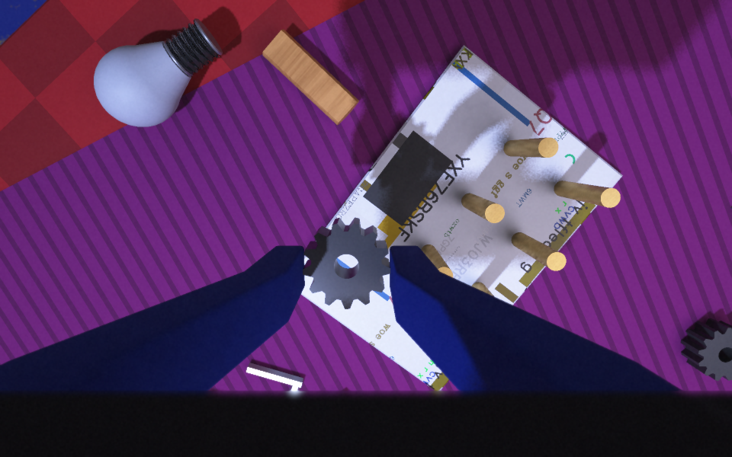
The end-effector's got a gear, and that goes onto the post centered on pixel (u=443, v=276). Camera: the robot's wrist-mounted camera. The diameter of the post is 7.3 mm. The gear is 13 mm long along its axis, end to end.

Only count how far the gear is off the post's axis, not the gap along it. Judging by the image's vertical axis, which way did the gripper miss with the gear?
Up
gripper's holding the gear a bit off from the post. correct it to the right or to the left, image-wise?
to the right
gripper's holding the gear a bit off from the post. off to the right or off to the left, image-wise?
to the left
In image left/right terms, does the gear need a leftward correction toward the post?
No
